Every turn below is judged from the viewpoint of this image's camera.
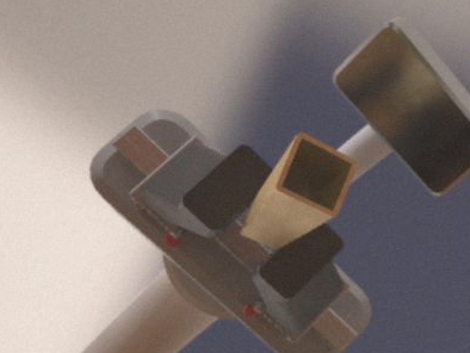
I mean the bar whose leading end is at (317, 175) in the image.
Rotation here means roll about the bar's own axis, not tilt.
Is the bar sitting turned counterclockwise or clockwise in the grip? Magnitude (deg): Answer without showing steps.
counterclockwise, 22 degrees
